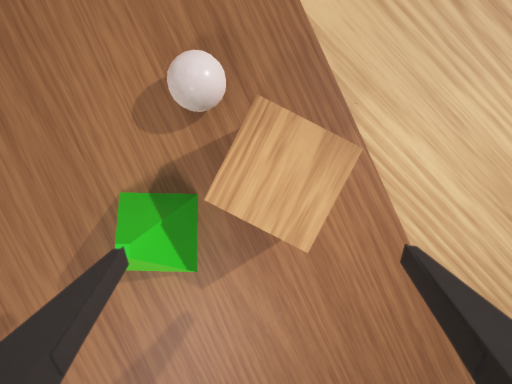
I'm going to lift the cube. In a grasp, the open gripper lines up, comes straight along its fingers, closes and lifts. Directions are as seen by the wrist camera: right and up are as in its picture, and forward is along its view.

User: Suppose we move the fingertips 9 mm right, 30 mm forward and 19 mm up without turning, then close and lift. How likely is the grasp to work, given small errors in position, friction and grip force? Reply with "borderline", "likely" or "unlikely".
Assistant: borderline

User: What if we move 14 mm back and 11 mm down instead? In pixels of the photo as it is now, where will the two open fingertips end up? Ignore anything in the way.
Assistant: (103, 306) and (429, 304)

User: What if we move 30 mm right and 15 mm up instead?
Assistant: (220, 209) and (497, 205)

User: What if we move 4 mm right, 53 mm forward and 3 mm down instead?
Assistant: (181, 238) and (356, 236)

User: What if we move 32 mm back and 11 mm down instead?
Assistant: (61, 340) and (478, 339)

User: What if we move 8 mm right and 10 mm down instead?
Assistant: (150, 287) and (426, 285)
